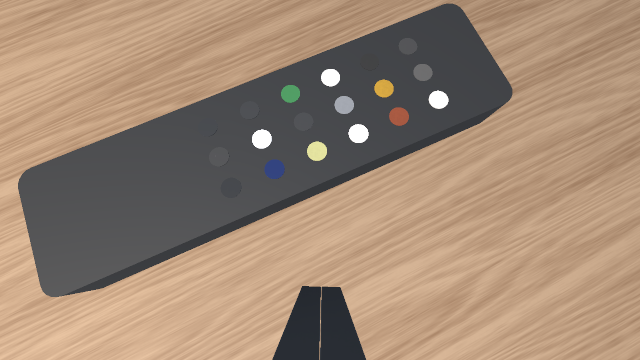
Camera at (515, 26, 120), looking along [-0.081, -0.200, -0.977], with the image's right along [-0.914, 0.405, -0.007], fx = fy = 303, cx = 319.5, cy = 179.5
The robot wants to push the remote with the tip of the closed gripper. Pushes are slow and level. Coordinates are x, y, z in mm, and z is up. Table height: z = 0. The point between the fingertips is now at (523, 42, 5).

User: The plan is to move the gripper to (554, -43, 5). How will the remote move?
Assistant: It slides, and turns clockwise by about 30° (seen from above).
